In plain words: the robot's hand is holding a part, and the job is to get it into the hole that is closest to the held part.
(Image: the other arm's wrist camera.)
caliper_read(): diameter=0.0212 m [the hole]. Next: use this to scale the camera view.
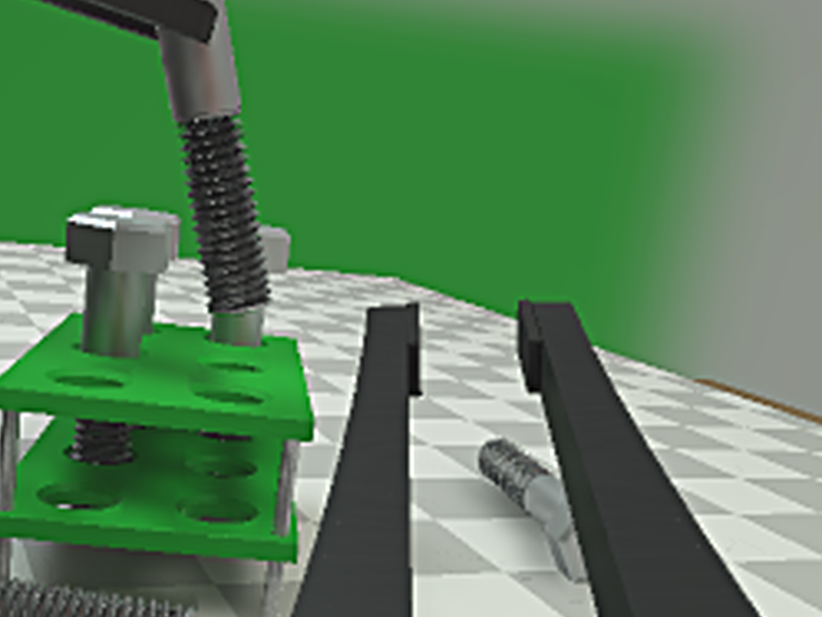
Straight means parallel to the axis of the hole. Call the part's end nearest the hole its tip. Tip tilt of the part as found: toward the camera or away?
As found, the tip is tilted 4.5° away from the camera.

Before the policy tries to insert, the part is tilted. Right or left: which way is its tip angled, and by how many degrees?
Right, 15.7 degrees

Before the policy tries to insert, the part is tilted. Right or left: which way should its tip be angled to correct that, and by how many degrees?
Left, 15.7 degrees

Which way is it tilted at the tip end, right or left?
right
